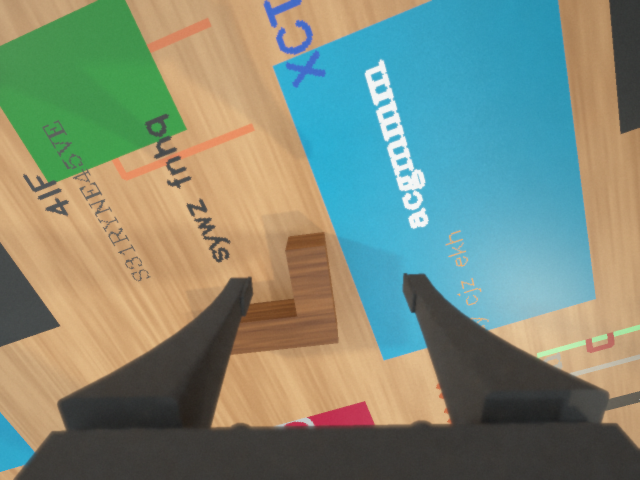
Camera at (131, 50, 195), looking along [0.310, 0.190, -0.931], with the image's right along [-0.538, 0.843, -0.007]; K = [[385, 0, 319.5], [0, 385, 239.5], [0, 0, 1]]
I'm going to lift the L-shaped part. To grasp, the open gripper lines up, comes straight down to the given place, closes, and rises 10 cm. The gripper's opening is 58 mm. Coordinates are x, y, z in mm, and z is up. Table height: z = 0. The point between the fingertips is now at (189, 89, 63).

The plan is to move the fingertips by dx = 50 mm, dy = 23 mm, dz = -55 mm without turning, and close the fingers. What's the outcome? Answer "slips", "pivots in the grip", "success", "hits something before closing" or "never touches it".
hits something before closing

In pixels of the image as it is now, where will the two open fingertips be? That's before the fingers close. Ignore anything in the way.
(262, 323) and (364, 322)
